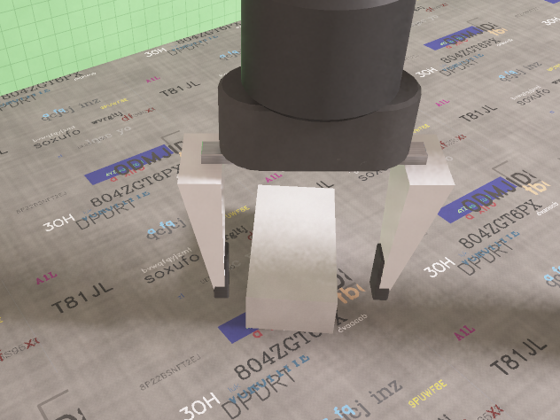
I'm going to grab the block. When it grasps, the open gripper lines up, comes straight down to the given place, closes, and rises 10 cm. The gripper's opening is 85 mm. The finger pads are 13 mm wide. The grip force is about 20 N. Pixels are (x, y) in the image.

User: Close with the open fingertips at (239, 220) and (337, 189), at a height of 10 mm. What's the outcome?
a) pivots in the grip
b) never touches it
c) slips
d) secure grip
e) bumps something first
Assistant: c
